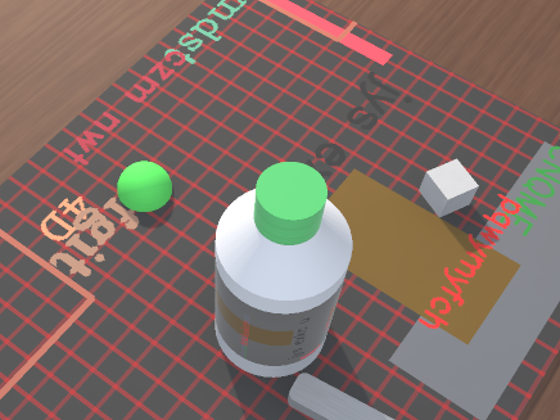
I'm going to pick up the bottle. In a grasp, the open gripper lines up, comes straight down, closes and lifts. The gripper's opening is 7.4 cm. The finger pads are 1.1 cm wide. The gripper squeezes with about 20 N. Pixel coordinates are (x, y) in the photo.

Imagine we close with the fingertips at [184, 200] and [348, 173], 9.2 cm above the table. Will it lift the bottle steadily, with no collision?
No
